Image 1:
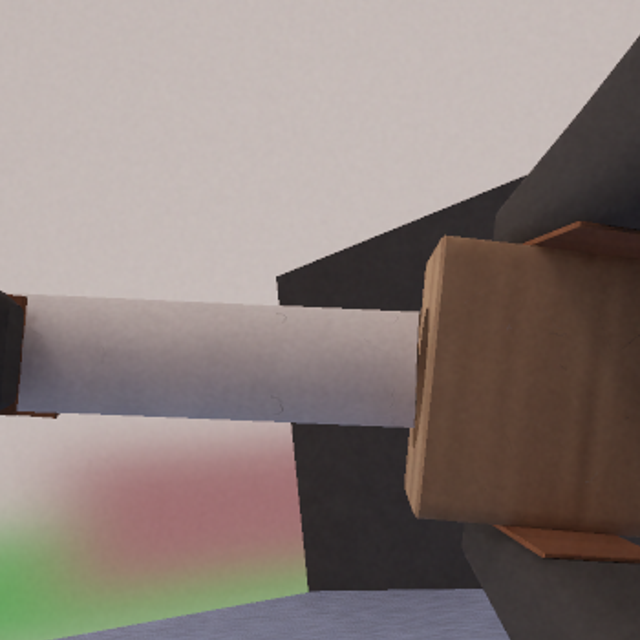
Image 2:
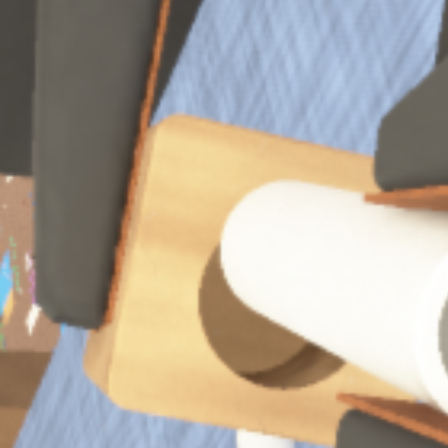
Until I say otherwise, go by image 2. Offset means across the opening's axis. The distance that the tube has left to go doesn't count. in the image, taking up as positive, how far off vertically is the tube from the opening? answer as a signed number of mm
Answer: +5 mm
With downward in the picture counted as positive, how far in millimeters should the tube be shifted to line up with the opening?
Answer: +5 mm
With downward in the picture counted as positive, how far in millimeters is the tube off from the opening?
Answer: -5 mm
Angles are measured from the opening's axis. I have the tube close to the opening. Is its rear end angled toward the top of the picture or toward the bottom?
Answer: Bottom
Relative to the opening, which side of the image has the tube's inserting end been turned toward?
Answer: Left
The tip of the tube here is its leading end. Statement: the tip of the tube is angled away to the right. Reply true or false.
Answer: false
